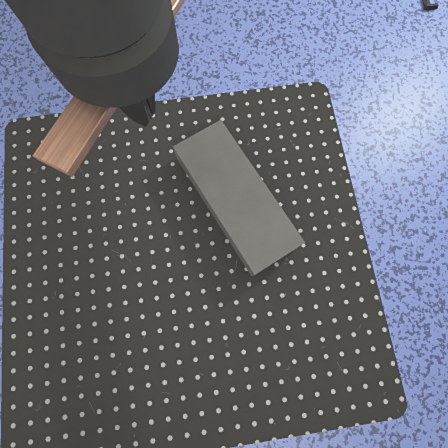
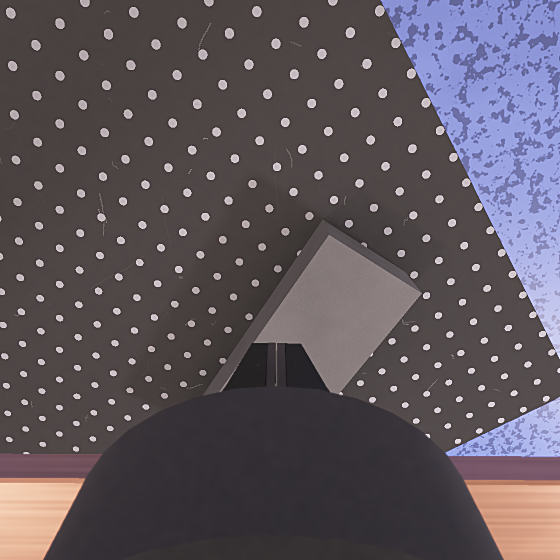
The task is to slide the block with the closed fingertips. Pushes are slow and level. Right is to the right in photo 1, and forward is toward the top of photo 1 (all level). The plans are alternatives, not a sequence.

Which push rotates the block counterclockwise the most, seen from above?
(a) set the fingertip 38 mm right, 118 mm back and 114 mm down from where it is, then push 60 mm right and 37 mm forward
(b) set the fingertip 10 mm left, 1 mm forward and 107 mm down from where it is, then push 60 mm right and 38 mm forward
(a)

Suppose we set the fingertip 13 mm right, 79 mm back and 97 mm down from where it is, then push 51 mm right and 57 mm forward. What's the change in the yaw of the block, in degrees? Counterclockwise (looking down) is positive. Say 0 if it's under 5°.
0

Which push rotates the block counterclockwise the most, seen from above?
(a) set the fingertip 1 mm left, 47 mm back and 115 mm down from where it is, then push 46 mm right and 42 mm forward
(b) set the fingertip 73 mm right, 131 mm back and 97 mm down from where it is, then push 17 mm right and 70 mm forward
(b)
